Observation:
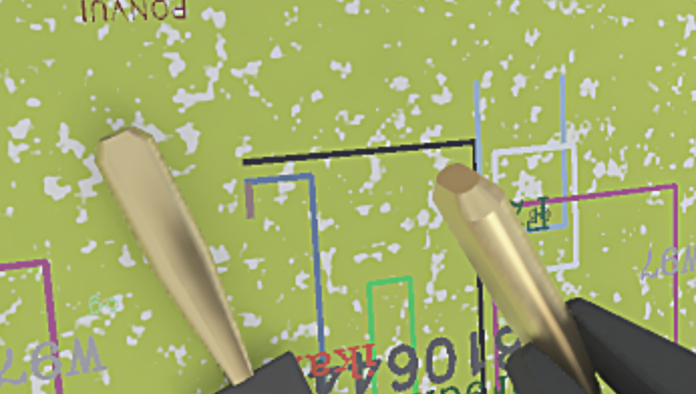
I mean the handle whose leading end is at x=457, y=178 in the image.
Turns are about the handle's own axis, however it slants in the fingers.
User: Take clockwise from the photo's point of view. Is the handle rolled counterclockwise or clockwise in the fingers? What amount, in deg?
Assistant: Clockwise, 5 degrees
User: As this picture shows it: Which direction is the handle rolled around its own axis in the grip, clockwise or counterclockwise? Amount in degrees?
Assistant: Clockwise, 5 degrees
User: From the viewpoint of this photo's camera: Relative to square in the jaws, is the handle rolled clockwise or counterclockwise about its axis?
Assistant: Clockwise
